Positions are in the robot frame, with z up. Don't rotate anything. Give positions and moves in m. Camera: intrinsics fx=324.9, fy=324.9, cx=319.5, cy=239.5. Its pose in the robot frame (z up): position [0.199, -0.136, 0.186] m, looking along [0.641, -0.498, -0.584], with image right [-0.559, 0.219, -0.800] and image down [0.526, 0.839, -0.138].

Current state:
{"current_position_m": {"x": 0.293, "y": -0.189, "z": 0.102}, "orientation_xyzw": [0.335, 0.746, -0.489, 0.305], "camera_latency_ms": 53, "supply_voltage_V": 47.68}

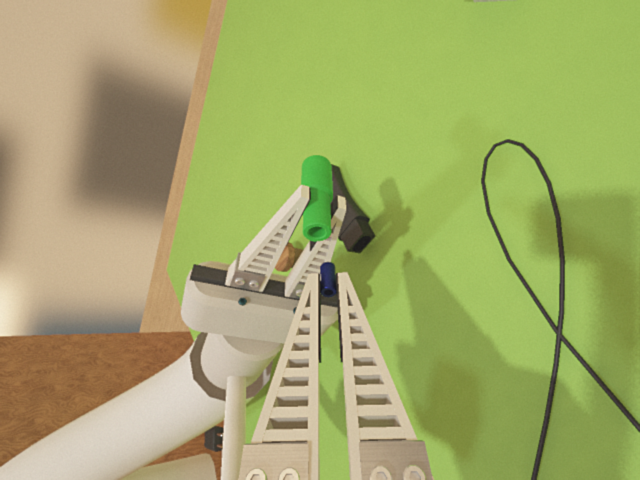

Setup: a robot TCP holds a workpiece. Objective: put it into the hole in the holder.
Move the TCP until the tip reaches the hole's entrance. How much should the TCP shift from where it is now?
{"x": -0.005, "y": -0.014, "z": 0.005}
